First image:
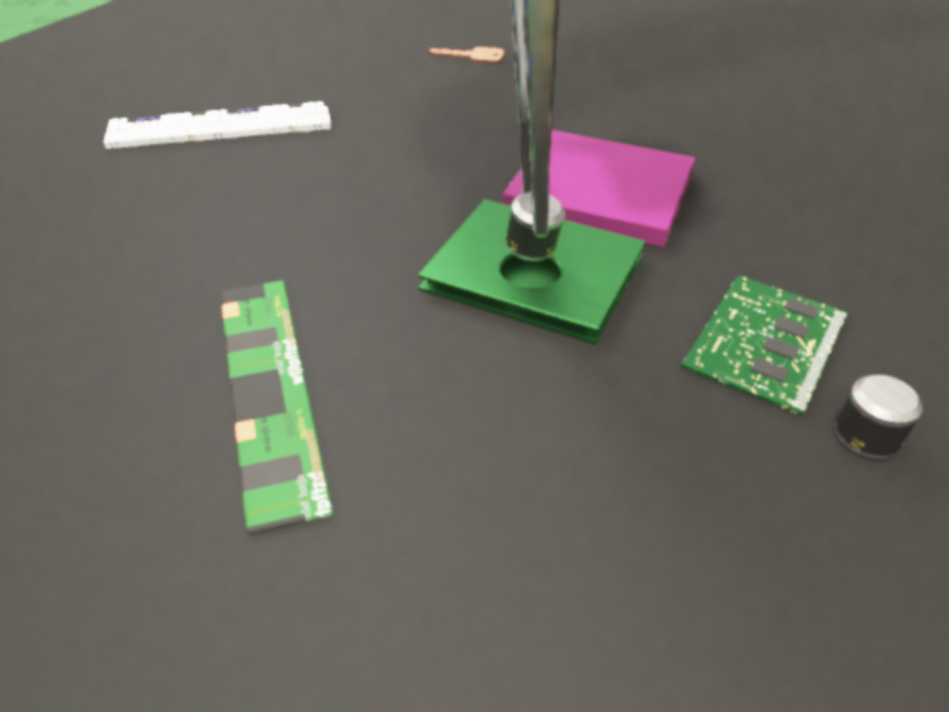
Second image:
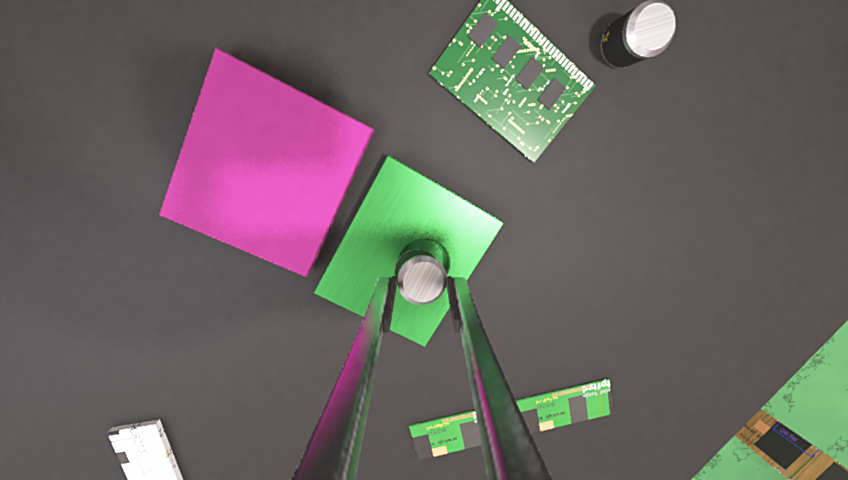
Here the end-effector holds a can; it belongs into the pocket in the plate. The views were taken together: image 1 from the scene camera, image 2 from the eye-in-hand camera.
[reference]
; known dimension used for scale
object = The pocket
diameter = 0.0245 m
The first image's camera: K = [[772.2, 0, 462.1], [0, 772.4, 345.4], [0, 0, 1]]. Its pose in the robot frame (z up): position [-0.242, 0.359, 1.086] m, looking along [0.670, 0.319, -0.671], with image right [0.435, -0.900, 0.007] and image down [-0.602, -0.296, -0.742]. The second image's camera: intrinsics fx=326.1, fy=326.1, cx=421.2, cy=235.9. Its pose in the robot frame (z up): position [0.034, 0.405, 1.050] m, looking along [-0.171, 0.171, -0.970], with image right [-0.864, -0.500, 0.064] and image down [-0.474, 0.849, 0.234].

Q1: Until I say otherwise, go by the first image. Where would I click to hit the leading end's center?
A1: (529, 247)
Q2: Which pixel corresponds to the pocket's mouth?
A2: (530, 268)
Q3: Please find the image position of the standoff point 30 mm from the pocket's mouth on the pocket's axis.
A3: (535, 204)
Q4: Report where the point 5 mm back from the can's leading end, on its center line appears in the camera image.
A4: (531, 237)
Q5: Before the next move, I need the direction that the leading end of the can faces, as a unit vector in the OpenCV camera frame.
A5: [-0.12, 0.67, 0.73]
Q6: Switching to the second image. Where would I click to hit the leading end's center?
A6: (416, 270)
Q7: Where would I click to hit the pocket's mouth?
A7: (424, 264)
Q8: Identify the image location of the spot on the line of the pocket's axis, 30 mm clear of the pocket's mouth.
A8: (429, 287)
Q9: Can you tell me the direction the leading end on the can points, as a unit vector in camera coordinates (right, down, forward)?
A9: [-0.16, -0.13, 0.98]
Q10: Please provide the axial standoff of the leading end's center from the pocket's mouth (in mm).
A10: 7
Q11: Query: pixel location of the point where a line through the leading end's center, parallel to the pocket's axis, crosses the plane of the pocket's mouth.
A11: (415, 265)
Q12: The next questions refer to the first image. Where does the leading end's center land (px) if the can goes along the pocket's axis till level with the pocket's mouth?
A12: (528, 262)
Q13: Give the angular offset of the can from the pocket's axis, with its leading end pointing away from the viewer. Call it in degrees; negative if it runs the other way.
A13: +4
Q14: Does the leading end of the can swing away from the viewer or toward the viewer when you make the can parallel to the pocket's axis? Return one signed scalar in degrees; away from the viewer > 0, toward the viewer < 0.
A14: -4
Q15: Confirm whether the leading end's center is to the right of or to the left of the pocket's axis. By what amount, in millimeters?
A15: 1 mm left
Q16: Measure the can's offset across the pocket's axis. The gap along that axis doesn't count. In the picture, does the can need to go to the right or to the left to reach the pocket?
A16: It needs to go to the right.
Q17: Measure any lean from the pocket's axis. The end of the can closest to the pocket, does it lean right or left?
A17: It leans left.
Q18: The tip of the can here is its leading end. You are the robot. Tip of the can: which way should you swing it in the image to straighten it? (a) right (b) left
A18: a
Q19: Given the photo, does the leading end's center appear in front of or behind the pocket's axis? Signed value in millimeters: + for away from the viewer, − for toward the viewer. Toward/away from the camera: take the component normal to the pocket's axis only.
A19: +4
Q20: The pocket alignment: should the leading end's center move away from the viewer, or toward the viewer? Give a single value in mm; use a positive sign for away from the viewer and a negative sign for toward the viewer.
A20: -4
